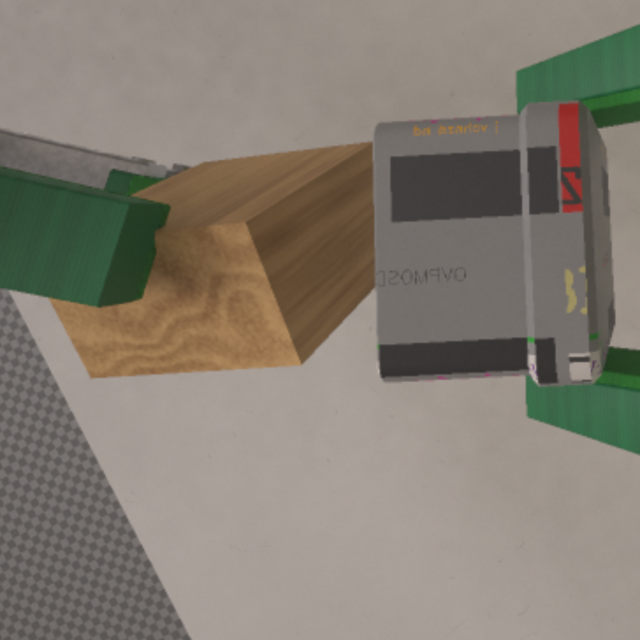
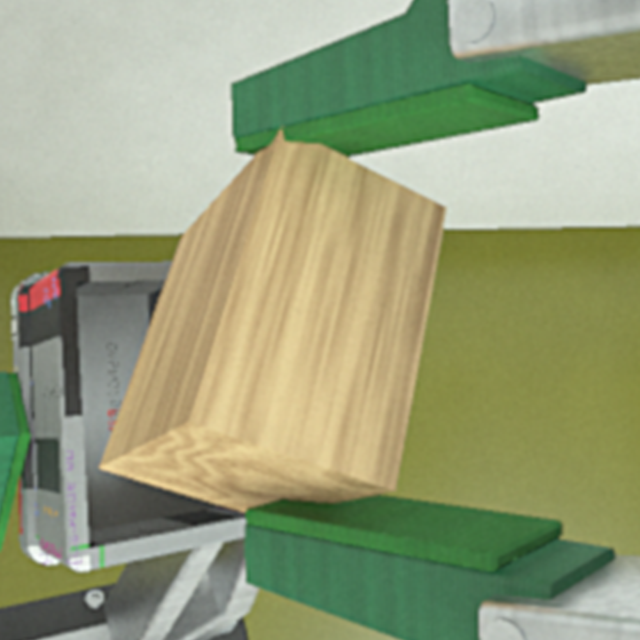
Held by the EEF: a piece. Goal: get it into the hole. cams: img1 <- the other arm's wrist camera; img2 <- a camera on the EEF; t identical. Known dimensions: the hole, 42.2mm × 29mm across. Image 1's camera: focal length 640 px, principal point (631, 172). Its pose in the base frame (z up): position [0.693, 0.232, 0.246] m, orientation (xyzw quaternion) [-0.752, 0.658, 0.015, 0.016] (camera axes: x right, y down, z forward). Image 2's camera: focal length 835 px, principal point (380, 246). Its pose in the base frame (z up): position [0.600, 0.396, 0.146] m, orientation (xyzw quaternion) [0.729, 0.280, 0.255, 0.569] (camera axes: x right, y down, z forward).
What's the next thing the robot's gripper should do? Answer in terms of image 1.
Tilt the piece's back end 2° up in the image and 9° toward the camera, pivoting on its leading end. Roll it 25° counterclockwise, as seen from its back end. Shift the piece 1.8 mm down in the image and 4.2 mm toward the camera. Then guide it straight in.
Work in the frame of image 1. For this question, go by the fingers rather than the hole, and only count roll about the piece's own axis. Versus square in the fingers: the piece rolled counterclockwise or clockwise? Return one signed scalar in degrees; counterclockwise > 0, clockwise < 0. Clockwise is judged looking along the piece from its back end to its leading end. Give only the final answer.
-24
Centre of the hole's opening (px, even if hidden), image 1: (433, 245)
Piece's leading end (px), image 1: (342, 239)
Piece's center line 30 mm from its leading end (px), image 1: (195, 254)
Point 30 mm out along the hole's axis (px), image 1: (258, 255)
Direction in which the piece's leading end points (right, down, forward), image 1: [0.98, -0.11, -0.16]
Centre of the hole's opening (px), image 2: (170, 402)
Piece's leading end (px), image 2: (219, 370)
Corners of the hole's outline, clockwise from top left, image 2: (76, 281), (239, 278), (257, 515), (88, 548)
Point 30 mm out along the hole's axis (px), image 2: (245, 396)
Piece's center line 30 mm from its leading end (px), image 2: (302, 319)
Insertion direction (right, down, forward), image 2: [-0.56, 0.18, 0.81]
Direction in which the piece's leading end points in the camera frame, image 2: [-0.50, 0.33, 0.80]
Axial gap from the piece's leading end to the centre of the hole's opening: 17.5 mm
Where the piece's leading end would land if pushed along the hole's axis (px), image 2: (179, 376)
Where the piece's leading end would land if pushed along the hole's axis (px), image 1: (440, 234)
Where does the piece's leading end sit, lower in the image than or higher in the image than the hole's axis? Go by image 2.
Higher
